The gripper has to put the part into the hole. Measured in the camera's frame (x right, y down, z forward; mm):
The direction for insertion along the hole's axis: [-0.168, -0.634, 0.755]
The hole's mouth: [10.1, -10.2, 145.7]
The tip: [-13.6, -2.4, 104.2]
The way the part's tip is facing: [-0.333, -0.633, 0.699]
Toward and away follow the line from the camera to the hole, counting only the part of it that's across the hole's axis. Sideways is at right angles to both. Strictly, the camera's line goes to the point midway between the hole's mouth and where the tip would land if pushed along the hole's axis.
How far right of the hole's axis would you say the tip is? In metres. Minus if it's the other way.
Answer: -0.0249
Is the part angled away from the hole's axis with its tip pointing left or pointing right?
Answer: Left
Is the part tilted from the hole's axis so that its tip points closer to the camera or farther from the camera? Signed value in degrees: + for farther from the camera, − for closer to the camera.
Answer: -4
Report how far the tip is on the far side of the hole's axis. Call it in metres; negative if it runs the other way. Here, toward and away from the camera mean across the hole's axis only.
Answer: -0.0260
